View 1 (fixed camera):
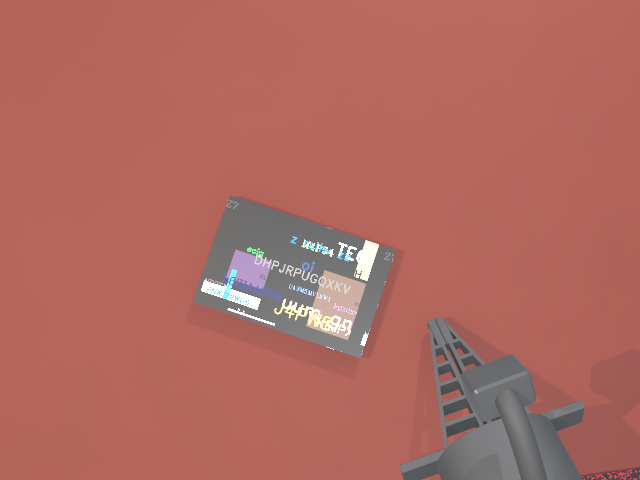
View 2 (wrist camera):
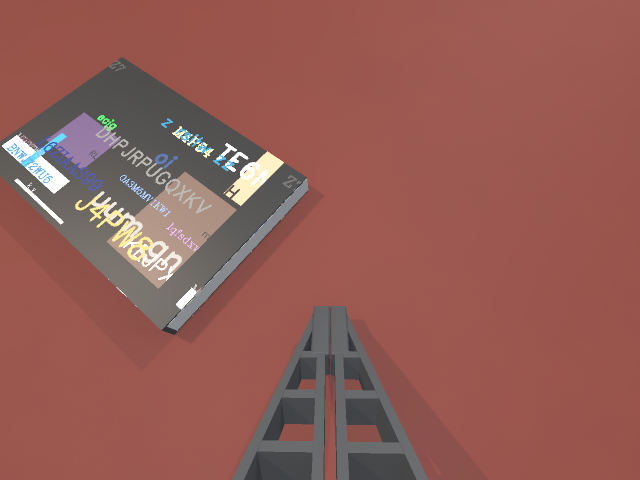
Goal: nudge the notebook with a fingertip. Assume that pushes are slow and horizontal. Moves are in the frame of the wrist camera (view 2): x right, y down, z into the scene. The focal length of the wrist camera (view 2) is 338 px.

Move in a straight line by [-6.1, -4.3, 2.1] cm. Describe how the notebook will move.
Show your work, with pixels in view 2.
The push goes from [329, 316] to [195, 213].
In view 2, it goes mostly left.
The center of mass is at [143, 173].
The push's line passes through the center of mass.
Pushing left, through the center of mass, slides it with almost no turn.
Answer: It slides along with almost no turn.
